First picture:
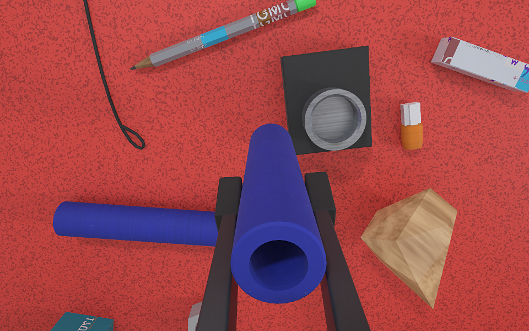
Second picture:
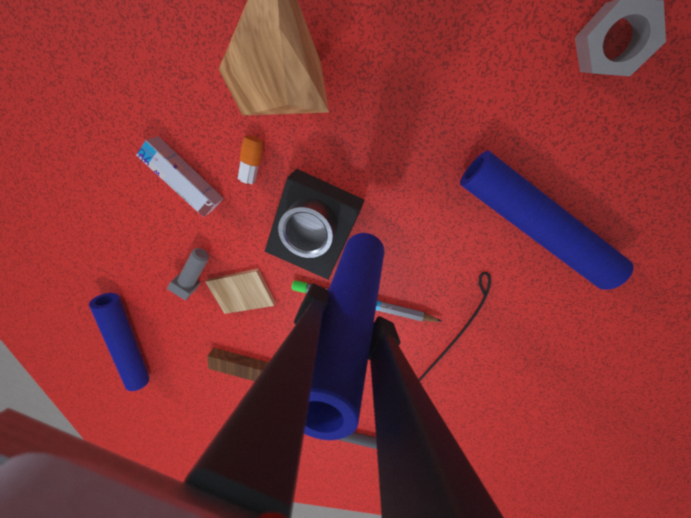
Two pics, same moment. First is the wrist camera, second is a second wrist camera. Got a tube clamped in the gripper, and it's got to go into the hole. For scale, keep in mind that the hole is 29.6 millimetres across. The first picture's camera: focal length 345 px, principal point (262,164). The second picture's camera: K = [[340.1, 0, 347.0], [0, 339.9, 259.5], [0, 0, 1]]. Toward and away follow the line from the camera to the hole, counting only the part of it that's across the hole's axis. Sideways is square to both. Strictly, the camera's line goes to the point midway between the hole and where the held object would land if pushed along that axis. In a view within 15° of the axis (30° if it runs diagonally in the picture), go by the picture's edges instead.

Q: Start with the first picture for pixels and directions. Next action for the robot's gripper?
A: Swing the tube's rear end 2 deg toward the top of the picture, pivoting on its tip. Shift the tube 0.0404 m to the right and 0.0144 m toward the top of the picture. Then slide it straight in.
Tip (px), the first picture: (270,144)
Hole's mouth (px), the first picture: (335,120)
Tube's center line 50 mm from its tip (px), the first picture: (272,171)
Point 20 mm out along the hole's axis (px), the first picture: (342,126)
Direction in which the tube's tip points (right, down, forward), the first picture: [0.01, -0.32, 0.95]
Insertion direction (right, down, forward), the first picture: [0.01, -0.28, 0.96]
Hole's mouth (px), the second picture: (305,233)
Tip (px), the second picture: (364,250)
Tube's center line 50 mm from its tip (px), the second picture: (353,292)
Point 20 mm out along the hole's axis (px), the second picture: (296,247)
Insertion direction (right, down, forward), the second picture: [0.18, -0.51, 0.84]
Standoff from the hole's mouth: 0.0045 m
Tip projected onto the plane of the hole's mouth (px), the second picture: (365,247)
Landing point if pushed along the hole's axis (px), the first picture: (270,142)

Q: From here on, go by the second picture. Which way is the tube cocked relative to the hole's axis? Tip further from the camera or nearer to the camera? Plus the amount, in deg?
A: Further, 2 deg

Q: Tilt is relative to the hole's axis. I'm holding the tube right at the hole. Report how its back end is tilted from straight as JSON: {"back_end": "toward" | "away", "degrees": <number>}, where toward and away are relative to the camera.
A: {"back_end": "toward", "degrees": 2}
